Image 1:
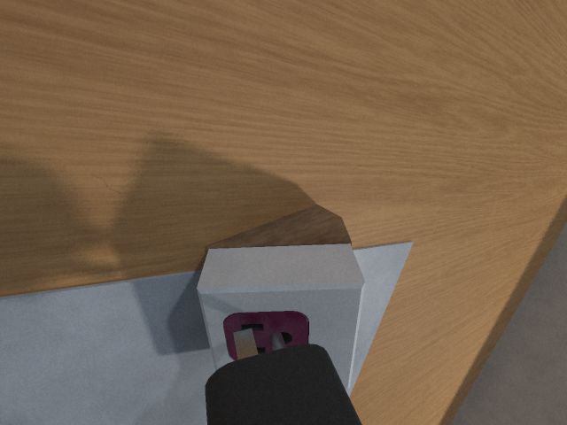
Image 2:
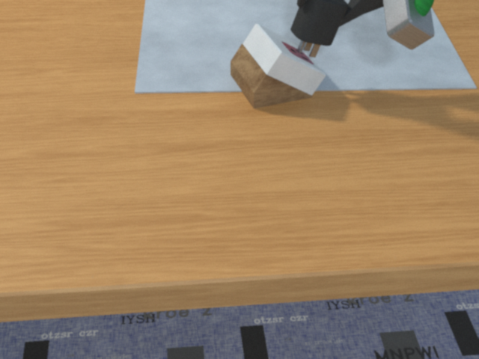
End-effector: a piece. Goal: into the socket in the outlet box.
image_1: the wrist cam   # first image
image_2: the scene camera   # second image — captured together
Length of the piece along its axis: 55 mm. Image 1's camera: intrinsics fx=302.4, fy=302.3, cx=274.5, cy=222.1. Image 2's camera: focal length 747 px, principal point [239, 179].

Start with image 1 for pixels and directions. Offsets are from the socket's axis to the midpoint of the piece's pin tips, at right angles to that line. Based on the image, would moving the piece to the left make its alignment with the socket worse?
Yes
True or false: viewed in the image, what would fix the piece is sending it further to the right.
True
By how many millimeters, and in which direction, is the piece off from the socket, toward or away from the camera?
4.2 mm toward the camera
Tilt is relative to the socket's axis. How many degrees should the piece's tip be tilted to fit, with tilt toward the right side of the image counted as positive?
14°
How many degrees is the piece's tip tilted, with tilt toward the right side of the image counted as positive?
-14°
